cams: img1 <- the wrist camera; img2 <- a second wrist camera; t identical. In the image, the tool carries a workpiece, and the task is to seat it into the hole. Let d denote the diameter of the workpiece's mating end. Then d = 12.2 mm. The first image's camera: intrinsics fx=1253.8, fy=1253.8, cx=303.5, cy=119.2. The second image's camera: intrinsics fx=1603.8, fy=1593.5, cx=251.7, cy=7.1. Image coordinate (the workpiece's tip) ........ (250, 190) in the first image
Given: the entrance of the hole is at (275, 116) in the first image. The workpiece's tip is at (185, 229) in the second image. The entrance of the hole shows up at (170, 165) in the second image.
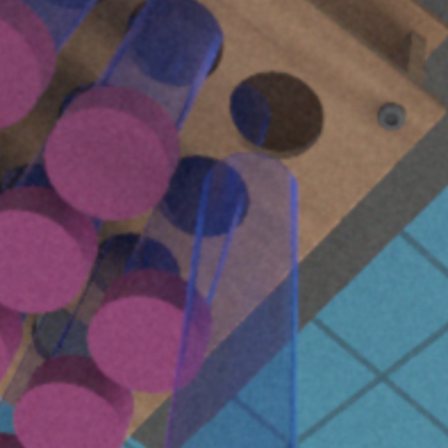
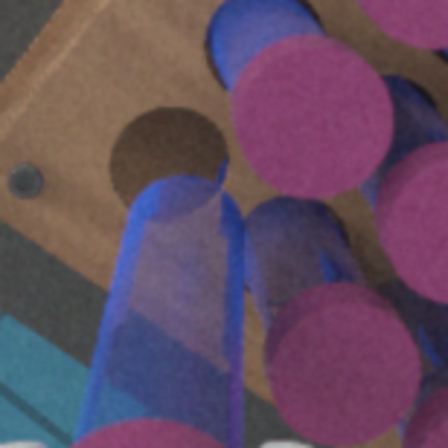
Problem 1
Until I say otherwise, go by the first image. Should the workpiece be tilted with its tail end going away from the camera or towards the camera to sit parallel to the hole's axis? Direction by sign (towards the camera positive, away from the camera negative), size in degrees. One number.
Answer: -2
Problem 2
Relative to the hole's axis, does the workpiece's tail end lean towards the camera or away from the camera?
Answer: Towards
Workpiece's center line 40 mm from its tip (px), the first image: (235, 390)
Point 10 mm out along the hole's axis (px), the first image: (264, 148)
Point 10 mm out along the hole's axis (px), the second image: (177, 190)
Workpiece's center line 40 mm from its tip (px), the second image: (164, 394)
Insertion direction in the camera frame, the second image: [-0.12, -0.18, 0.98]
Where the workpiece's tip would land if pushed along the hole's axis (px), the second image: (170, 169)
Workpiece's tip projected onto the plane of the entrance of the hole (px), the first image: (275, 113)
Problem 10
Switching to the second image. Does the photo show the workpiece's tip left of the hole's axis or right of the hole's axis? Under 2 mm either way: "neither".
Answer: neither
